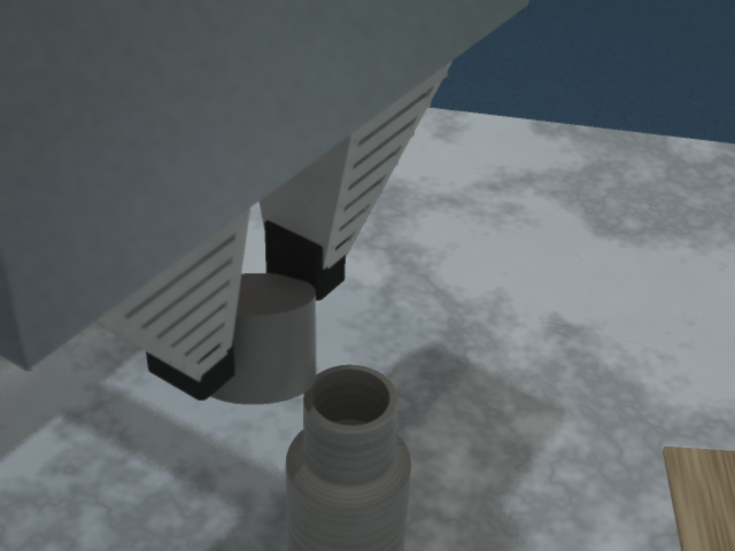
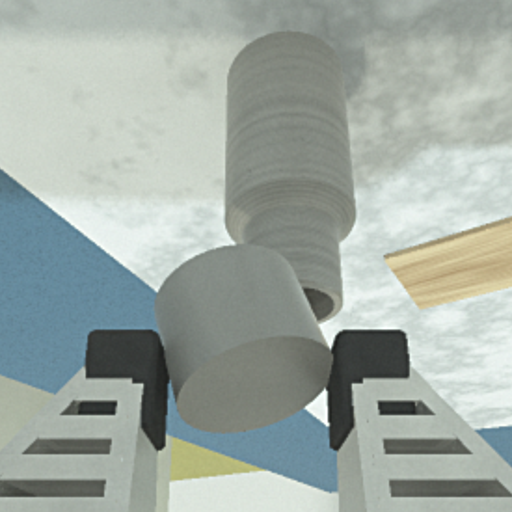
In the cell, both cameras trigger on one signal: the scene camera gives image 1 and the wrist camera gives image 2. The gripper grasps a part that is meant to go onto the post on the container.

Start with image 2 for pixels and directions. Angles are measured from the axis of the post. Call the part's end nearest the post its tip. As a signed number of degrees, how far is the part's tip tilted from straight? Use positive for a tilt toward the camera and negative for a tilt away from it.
-13°
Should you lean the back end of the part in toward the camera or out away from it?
away
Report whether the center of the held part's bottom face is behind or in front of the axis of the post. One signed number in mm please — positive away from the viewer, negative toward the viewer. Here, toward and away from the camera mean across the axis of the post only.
-15.7
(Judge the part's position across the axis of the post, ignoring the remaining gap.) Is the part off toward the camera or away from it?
toward
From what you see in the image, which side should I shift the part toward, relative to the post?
The right
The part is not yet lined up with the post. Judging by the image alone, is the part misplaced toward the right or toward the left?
Toward the left
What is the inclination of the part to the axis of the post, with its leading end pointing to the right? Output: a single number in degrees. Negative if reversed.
-16
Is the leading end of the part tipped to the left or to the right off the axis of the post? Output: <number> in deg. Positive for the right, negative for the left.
-16
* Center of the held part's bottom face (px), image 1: (256, 379)
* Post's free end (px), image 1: (350, 396)
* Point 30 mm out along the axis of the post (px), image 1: (354, 291)
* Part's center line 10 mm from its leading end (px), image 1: (255, 335)
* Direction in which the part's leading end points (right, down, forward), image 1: [-0.01, 0.94, 0.33]
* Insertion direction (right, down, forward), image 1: [-0.03, 0.77, 0.64]
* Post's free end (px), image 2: (293, 307)
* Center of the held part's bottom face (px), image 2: (225, 299)
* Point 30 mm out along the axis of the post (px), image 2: (298, 453)
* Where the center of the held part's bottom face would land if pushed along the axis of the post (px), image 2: (226, 267)
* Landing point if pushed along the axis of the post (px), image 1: (257, 400)
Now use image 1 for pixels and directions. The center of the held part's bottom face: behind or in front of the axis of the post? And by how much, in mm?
In front, 0.8 mm
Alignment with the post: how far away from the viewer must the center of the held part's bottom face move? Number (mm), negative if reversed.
0.8
